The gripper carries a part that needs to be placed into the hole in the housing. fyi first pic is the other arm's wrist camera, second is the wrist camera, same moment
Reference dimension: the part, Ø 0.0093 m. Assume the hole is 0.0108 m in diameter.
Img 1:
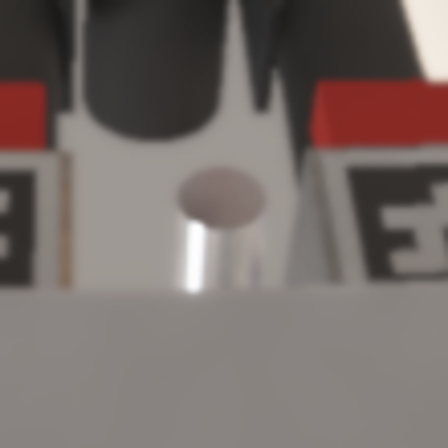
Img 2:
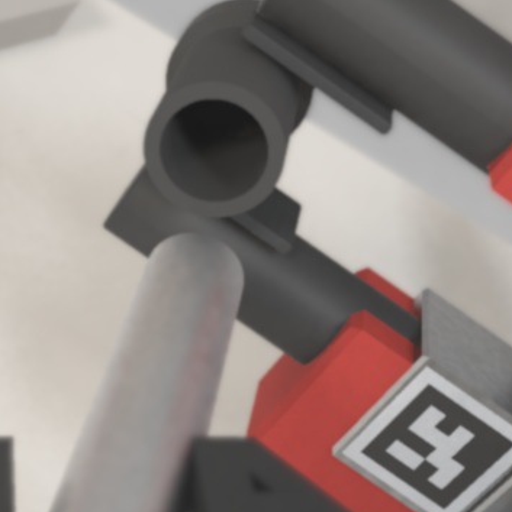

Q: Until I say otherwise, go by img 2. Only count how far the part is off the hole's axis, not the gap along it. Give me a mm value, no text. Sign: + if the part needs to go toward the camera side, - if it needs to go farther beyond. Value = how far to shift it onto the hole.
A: 8.5

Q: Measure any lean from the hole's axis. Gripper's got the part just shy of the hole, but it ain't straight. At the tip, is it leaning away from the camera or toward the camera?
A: Toward

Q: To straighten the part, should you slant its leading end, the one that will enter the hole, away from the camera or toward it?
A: away

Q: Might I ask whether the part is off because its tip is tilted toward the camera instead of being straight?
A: Yes
